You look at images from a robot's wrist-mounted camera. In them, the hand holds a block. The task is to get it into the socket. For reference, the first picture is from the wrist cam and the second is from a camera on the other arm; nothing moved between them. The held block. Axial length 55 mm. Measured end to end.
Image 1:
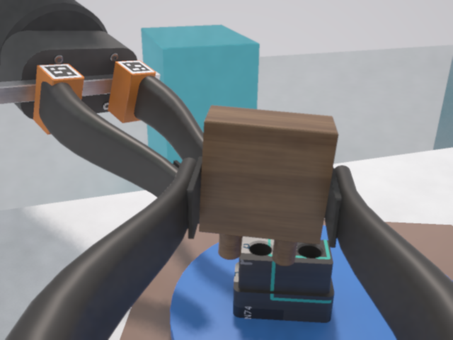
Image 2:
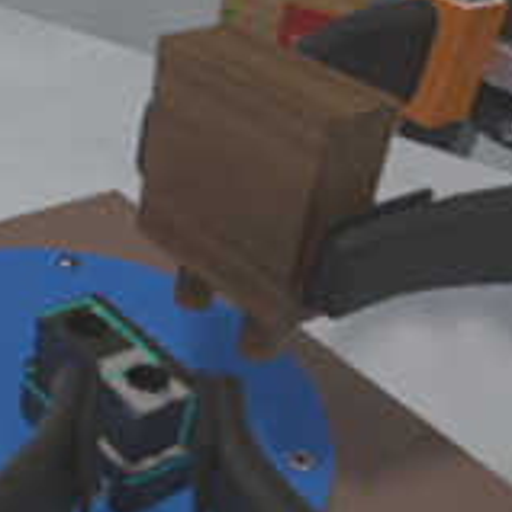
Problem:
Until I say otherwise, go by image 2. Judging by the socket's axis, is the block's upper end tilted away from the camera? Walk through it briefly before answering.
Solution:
Bottom at (223, 326)
50 mm back along its center line: (268, 92)
If it were straight, that would be at (281, 97)
The difference has a component of 3.1 px away from the camera
At about 2.26 px/mm, that's 3.1 / 2.26 = 1.4 mm
Its upper end leans asin(1.4 / 50) = 2° that way, so its bottom points toward the camera
=> Yes

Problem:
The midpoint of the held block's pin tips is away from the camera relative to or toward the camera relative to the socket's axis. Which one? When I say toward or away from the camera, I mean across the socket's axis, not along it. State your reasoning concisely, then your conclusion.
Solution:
Image 2: bottom at (223, 326), socket at (118, 347)
Image 1: bottom at (256, 257), socket at (285, 249)
Let g be the gap along the axis, d the offset away from image 2's camera, and s the offset to the right in image 2
s ≈ 20.5 mm
In image 2 it looks 7.9 mm out along the axis: 0.79 g + 0.61 d - 0.04 s = 7.9
In image 1 it looks -3.9 mm out along the axis: 0.83 g - 0.38 d - 0.42 s = -3.9
Solving: g = 7.7 mm, d = 4.4 mm
=> Away

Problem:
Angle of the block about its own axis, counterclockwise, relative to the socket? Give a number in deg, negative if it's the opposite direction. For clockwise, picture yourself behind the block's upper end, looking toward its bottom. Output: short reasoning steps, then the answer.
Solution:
Across its bottom, its midline runs from (179, 293) to (271, 362)
Matched to the socket, that would run from (178, 293) to (272, 362)
So it's rolled about 1° clockwise
=> -1
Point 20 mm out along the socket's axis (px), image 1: (288, 207)
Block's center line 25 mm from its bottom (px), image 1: (262, 198)
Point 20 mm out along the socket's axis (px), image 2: (131, 268)
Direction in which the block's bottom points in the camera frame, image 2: [-0.06, 0.78, 0.62]
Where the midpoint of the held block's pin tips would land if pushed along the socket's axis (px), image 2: (216, 354)
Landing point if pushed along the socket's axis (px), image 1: (255, 273)

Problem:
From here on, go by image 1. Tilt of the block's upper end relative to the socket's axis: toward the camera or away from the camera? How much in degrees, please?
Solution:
1 deg away
